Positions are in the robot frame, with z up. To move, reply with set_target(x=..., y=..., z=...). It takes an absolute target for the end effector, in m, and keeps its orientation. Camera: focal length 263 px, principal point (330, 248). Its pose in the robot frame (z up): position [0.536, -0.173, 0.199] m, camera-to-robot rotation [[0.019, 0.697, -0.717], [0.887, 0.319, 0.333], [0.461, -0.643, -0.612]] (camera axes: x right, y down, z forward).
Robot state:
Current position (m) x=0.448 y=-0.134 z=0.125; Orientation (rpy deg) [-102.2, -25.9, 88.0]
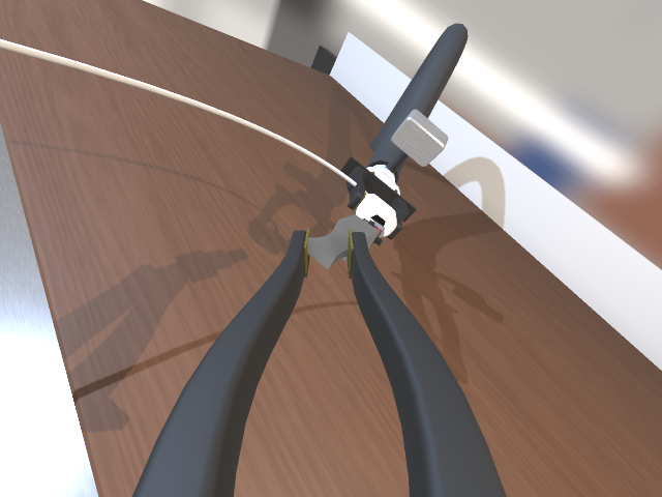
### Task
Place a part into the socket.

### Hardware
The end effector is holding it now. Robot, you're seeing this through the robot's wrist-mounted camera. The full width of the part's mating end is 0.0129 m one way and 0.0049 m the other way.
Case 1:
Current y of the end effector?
-0.134 m
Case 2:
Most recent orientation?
[-102.2, -25.9, 88.0]
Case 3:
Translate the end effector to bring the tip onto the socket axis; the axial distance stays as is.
set_target(x=0.449, y=-0.133, z=0.121)
